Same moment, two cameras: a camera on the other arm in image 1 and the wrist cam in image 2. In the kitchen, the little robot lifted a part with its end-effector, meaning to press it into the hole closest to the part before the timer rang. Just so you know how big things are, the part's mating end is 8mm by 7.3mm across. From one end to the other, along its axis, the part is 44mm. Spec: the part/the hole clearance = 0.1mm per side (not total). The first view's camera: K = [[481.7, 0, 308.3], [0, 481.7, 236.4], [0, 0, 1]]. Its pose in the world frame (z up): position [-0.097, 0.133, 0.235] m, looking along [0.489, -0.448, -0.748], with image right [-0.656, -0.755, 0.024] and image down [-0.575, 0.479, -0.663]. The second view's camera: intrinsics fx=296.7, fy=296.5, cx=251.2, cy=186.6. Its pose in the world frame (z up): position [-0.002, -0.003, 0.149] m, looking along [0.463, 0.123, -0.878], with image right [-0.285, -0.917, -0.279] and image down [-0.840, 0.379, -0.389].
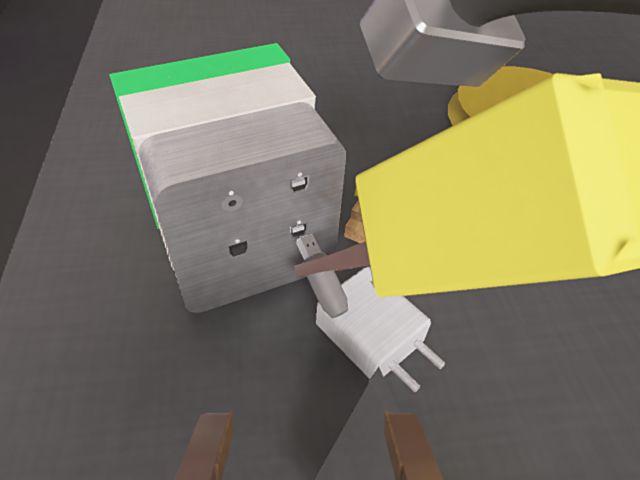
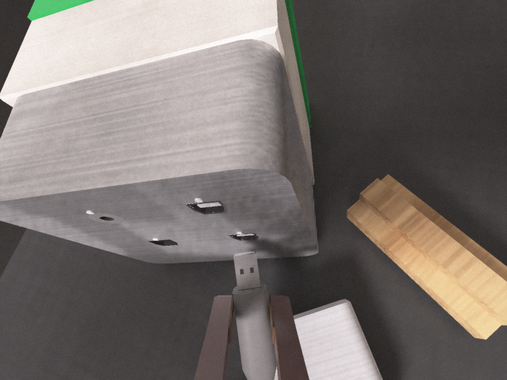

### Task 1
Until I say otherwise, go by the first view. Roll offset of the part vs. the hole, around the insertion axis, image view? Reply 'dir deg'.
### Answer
cw 16

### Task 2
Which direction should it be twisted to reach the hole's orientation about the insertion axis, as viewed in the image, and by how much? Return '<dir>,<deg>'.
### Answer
counterclockwise,16

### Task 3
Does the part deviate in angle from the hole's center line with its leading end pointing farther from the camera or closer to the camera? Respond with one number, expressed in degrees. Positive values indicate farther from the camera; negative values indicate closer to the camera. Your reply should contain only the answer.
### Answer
-19

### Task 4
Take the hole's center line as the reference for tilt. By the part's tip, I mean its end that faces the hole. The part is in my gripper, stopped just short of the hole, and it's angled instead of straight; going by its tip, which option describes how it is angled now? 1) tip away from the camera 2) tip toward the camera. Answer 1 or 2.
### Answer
2

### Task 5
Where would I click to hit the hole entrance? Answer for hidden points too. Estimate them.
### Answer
(298, 230)

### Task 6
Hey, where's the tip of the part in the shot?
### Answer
(303, 238)

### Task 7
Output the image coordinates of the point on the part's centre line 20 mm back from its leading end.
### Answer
(319, 271)

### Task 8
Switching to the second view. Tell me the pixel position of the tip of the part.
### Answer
(244, 253)

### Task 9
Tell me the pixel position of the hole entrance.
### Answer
(245, 237)

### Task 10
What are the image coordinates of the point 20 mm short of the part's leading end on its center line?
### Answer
(252, 310)

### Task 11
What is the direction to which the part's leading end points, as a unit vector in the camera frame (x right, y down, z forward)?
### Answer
[-0.14, -0.98, 0.11]

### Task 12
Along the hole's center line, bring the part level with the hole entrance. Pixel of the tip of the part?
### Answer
(244, 237)

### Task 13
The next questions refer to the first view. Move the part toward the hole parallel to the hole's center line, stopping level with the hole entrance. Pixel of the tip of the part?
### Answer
(298, 230)
